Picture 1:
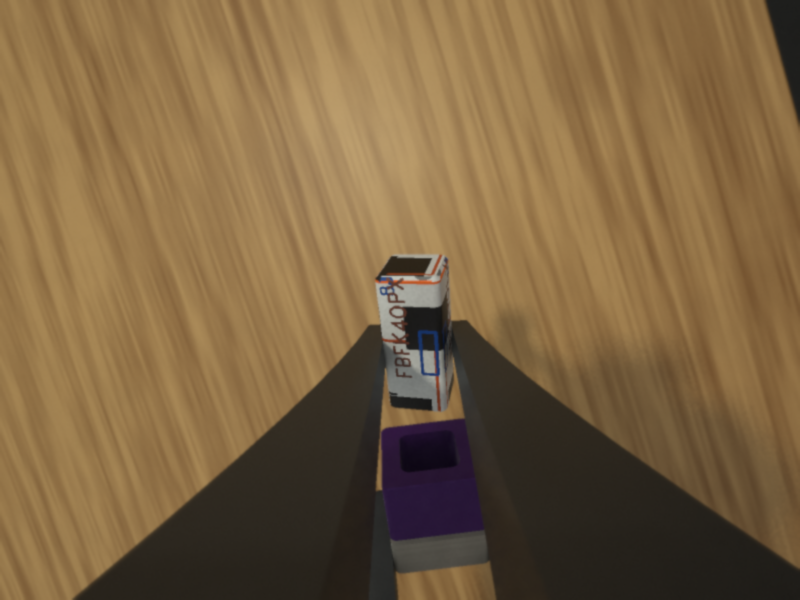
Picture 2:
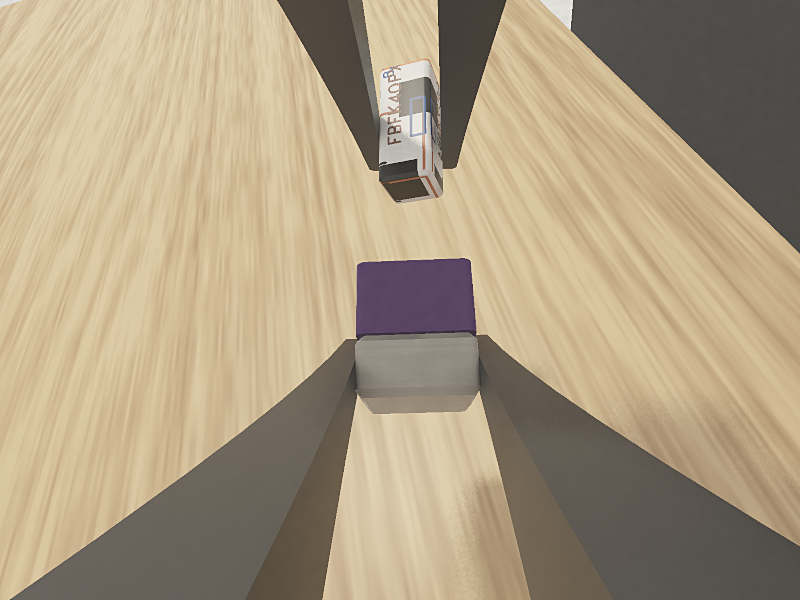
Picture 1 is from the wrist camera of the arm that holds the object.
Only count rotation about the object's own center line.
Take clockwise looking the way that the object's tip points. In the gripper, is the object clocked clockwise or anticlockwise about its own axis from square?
clockwise
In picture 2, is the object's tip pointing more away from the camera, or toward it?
toward
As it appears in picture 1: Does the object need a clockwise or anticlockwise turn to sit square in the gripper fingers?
anticlockwise
